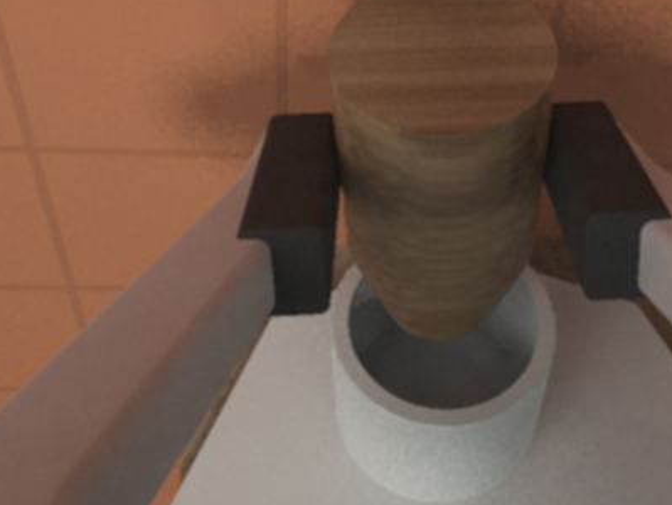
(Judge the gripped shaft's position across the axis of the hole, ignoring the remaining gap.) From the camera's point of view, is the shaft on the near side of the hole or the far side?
The far side.

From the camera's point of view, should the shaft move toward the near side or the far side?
Toward the near side.

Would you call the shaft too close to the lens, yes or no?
No

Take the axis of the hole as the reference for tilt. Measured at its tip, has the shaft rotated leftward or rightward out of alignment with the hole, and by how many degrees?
Rightward, 2°

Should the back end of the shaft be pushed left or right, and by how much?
Right, 2°

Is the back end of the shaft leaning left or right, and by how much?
Left, 2°

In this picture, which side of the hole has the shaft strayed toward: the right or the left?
It has strayed toward the left.
